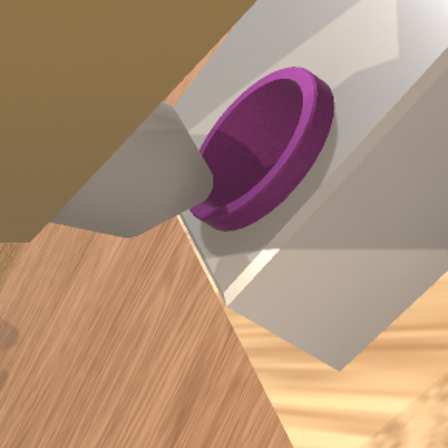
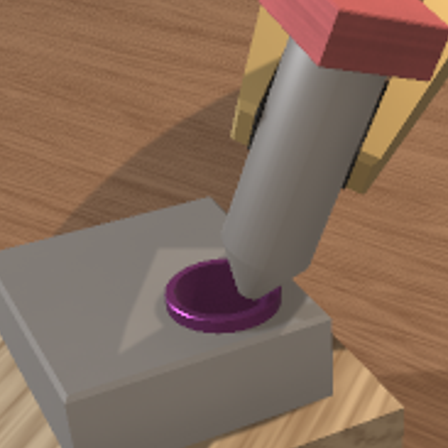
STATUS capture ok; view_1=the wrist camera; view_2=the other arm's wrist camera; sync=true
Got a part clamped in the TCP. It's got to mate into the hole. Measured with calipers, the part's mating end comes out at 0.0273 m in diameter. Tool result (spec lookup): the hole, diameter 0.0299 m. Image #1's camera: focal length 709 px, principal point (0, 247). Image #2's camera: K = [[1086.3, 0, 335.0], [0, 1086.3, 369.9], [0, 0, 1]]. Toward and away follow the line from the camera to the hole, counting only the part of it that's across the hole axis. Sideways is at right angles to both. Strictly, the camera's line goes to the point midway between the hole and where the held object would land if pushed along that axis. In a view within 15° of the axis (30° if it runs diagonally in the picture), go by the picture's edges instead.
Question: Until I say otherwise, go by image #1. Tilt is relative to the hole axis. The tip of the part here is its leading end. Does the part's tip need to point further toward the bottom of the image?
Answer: Yes

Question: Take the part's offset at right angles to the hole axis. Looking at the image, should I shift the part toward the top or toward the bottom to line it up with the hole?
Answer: Shift it toward the top of the image.

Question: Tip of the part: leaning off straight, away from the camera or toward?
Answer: Away
